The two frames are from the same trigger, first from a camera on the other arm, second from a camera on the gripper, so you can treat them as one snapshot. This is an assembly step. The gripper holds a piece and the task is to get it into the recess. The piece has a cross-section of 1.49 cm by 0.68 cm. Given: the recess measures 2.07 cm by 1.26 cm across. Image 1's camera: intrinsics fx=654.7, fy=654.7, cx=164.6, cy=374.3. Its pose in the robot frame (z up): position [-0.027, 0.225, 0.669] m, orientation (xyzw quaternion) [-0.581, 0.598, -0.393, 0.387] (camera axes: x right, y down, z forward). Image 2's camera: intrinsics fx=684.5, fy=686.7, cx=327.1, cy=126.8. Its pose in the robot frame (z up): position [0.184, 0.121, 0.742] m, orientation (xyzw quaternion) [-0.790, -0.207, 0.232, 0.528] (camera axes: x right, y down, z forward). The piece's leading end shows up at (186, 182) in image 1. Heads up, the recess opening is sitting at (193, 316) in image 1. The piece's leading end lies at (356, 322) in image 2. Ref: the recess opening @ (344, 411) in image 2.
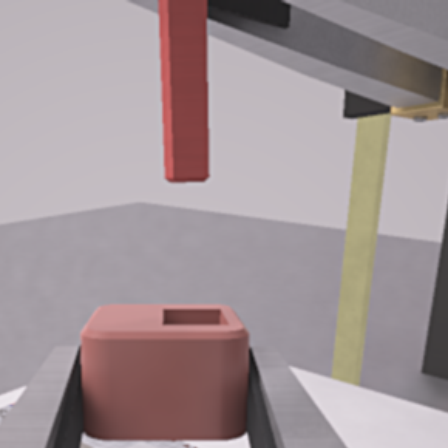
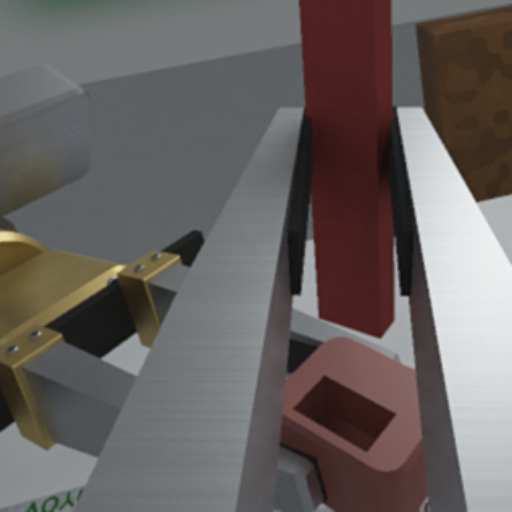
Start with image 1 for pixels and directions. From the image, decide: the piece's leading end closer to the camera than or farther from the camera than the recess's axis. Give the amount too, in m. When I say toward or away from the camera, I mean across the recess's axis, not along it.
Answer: Farther, 0.0025 m
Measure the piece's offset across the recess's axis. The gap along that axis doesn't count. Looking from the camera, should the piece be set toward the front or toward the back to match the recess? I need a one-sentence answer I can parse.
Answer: It should be set toward the front.
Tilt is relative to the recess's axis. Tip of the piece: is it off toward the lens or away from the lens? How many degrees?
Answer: Away from the lens, 3°
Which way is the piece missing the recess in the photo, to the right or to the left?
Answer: It's missing it to the left.
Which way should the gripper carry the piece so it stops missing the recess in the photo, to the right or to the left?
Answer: It should carry it to the right.
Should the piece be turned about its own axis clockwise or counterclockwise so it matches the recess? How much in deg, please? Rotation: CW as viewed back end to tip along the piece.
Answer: Clockwise, 6 degrees
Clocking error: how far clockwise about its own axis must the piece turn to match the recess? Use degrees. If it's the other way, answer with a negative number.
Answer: 6
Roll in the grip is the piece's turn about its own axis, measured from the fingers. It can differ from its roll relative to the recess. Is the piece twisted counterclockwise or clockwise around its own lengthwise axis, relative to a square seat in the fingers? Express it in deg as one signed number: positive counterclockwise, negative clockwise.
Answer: -28
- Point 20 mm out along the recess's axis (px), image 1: (194, 215)
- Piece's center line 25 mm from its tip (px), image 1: (182, 42)
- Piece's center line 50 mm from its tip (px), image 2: (348, 101)
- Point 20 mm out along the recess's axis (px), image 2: (342, 344)
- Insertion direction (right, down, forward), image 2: [0.03, 0.90, 0.43]
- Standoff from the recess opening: 0.0263 m
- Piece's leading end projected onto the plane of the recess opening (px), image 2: (357, 411)
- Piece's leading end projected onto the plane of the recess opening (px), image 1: (185, 314)
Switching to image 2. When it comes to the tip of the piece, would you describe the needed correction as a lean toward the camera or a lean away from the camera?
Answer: Away
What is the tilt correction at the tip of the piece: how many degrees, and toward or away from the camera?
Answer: 3° away from the camera
